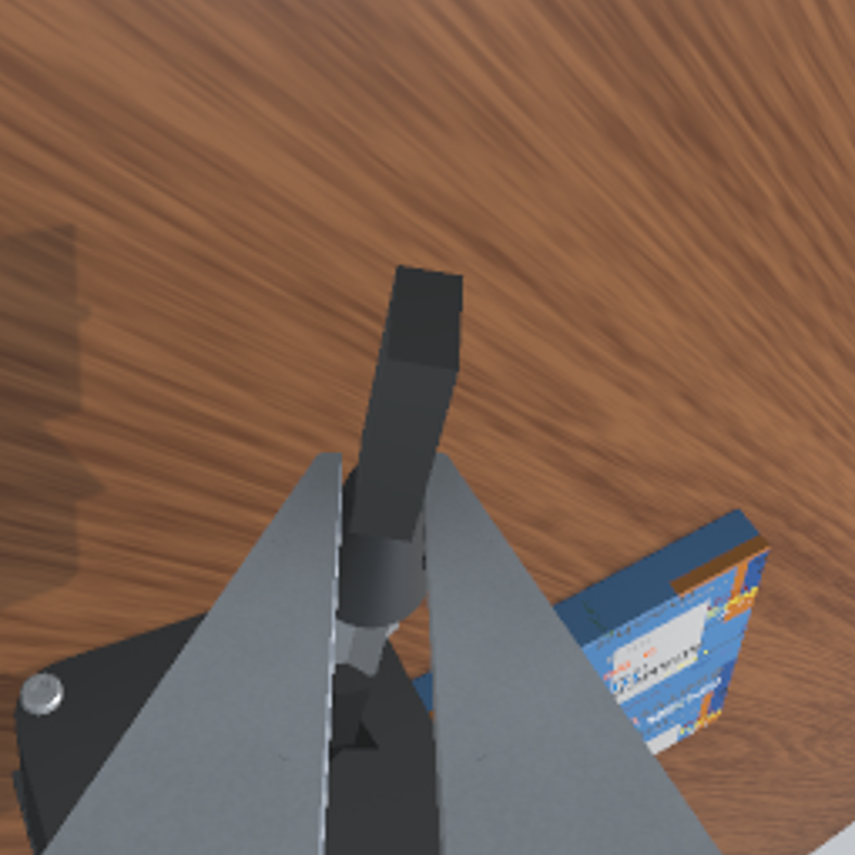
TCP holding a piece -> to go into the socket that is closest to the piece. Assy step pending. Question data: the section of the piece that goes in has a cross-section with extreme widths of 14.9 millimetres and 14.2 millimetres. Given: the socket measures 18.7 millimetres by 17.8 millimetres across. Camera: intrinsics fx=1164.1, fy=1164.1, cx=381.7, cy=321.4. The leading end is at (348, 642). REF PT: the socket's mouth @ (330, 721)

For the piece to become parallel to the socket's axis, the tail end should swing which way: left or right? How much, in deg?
0°
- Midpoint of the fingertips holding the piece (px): (382, 466)
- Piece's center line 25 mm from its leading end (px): (370, 550)
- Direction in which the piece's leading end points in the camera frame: [-0.15, 0.72, 0.68]
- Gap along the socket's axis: 25.5 mm
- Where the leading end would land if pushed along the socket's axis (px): (330, 720)
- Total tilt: 0°
